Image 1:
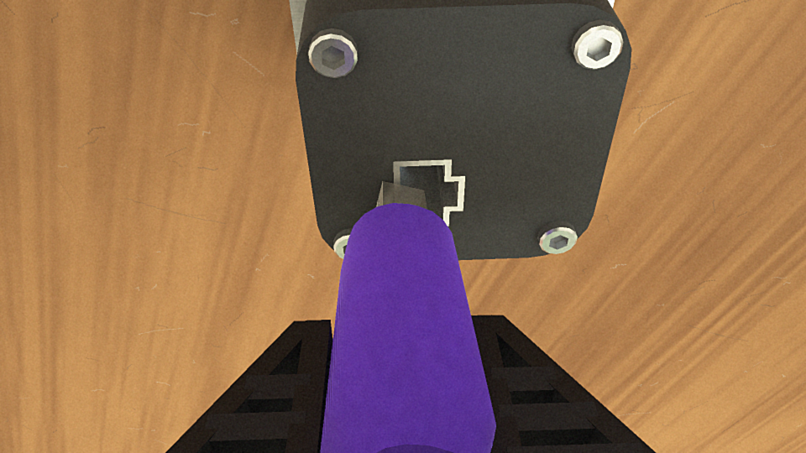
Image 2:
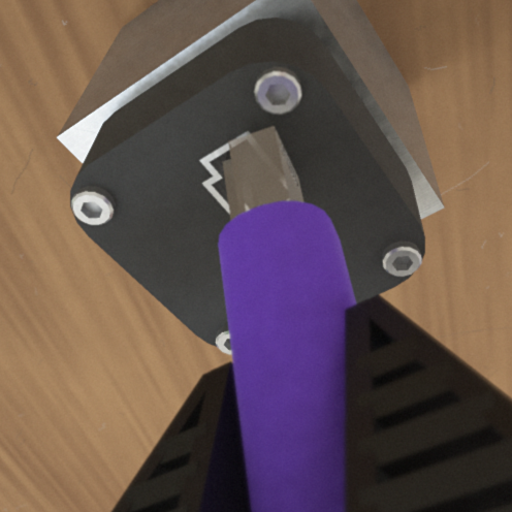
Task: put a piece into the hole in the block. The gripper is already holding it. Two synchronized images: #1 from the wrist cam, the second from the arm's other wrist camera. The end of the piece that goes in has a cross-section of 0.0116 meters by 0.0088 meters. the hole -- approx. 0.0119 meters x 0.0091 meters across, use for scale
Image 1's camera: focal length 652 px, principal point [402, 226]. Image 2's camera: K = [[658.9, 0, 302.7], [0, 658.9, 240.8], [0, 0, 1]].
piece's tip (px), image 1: [394, 218]
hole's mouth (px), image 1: [422, 195]
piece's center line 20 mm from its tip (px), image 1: [397, 281]
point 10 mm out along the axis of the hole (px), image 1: [426, 239]
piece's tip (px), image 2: [264, 159]
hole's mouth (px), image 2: [251, 179]
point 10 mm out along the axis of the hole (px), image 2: [247, 218]
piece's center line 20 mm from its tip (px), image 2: [287, 275]
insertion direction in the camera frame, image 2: [0.00, -0.62, 0.79]
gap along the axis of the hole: 2.1 mm
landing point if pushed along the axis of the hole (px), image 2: [265, 151]
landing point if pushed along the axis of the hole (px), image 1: [394, 209]
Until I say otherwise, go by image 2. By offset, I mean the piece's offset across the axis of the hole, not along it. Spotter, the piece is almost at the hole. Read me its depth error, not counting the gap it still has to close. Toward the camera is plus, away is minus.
+5.1 mm
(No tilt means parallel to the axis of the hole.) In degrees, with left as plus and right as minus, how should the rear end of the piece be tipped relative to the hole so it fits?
+12°
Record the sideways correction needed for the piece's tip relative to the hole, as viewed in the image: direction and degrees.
Right, 12°
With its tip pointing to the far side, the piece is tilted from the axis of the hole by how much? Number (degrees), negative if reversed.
-15
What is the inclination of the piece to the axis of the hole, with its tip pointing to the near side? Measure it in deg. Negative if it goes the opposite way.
15
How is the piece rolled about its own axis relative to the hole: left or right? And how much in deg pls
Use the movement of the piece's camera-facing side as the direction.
16° right
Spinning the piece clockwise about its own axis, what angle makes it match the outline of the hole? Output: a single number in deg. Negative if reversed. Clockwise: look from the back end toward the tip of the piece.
-16
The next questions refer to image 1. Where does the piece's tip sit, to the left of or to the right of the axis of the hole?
left
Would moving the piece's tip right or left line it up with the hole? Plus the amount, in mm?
4.6 mm right
